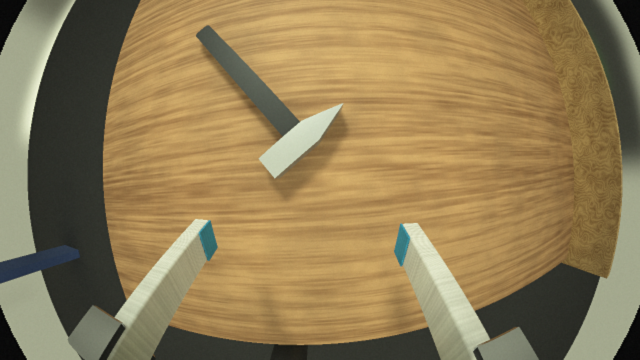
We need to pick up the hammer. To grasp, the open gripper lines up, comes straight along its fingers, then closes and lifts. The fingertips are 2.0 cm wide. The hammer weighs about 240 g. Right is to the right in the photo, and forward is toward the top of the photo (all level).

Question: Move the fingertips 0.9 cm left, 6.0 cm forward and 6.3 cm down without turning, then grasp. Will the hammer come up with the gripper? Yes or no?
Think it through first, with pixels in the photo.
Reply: Open fingertips: (238, 148) and (362, 147)
Their height above the table: 0.7 cm
Way in: clear.
The fingers overlap it by 1.8 cm from their tips.
Width at the pads: 4.8 cm
Once gripped, the pads press on it head-on.
Weight: about 240 g
Center of mass: (290, 133)
The pads can hold that.
Answer: Yes

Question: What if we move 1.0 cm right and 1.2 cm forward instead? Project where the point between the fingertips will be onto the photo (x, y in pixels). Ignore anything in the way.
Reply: (320, 218)

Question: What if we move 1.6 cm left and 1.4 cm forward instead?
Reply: (273, 214)

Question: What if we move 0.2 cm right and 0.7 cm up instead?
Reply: (306, 243)

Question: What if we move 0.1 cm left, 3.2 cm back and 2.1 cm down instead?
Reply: (304, 275)

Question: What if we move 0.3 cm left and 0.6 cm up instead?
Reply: (296, 242)

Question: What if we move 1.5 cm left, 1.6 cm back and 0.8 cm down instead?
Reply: (280, 260)

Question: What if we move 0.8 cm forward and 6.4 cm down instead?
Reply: (308, 208)
